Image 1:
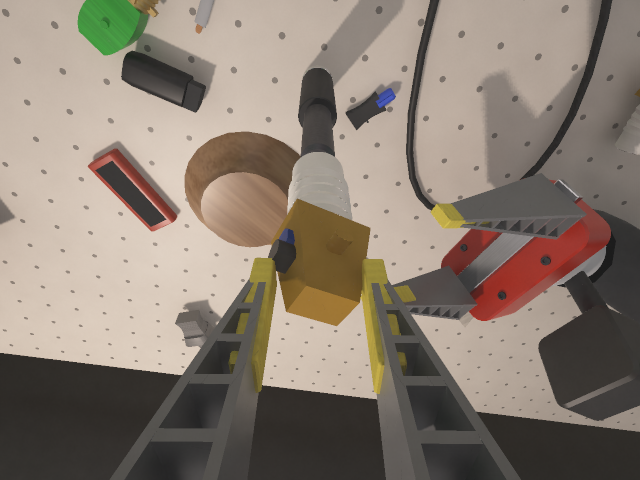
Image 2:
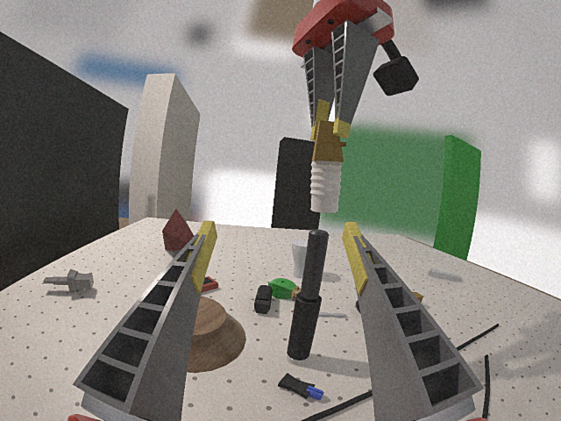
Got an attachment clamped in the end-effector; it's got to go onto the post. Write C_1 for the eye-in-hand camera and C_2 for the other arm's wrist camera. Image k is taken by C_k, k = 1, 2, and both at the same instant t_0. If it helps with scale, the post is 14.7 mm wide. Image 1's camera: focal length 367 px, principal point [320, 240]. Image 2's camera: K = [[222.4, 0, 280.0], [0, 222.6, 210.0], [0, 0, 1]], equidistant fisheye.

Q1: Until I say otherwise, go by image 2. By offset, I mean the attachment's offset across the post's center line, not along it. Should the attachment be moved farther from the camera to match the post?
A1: No
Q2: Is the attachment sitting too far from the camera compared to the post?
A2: Yes
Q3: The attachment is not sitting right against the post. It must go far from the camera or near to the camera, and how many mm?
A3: Near to the camera, by 1 mm.
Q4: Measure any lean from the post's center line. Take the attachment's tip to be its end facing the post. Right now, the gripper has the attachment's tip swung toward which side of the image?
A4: Right
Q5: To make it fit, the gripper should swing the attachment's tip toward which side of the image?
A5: Left
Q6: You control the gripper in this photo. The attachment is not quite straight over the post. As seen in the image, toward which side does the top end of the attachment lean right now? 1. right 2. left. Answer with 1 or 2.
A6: 2
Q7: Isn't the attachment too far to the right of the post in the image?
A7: Yes
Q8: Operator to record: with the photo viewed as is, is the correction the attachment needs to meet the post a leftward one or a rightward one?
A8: Leftward
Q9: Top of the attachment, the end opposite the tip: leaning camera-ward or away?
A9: Camera-ward
